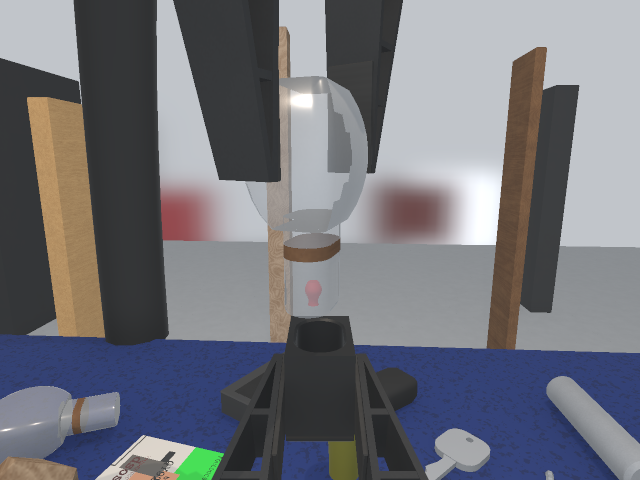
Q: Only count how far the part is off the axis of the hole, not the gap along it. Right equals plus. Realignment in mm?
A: 2.3 mm
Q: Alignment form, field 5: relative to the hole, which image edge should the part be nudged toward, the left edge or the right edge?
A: Right edge
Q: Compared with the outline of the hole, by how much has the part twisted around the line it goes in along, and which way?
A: Clockwise, 19°.
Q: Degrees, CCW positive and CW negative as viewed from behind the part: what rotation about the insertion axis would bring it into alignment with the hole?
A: 19°
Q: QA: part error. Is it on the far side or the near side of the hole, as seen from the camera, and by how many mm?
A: Near side, 3.3 mm
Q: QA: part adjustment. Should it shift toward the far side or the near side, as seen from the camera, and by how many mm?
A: Far side, 3.3 mm
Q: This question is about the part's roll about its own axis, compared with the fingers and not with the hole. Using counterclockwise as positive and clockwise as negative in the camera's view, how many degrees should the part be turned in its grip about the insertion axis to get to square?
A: -15°
